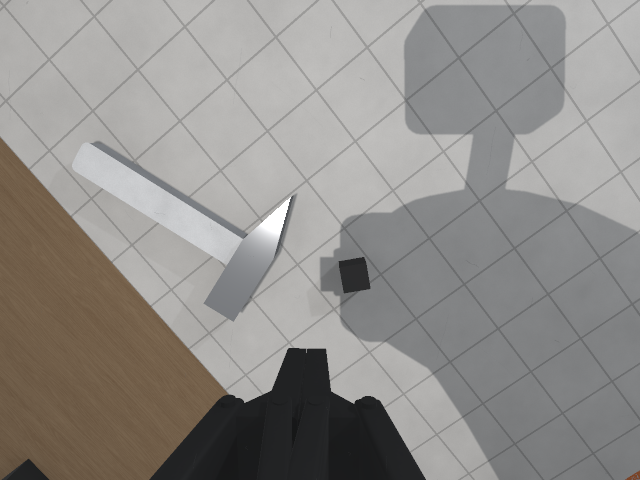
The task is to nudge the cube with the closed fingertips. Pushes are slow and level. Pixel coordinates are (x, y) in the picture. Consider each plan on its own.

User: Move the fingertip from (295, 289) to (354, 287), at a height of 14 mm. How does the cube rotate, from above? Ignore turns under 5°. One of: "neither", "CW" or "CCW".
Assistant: CCW

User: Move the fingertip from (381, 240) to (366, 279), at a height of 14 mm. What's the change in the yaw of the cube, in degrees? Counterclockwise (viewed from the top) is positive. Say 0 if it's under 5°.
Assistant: -46

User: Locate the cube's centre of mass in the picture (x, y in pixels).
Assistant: (354, 274)
